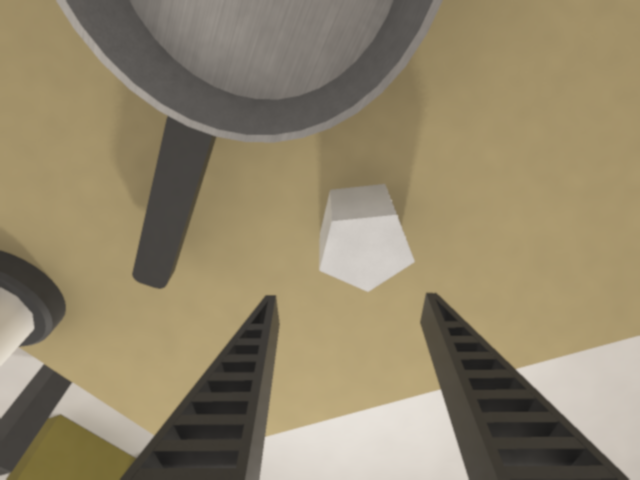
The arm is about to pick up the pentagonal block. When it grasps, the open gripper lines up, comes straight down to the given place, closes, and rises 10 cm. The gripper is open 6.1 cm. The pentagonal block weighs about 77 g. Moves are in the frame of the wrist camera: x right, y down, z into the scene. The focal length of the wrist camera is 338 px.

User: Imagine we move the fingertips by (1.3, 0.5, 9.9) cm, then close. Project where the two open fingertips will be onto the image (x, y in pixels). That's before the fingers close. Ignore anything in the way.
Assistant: (313, 287) and (399, 286)

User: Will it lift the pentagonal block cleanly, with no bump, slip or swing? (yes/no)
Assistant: no
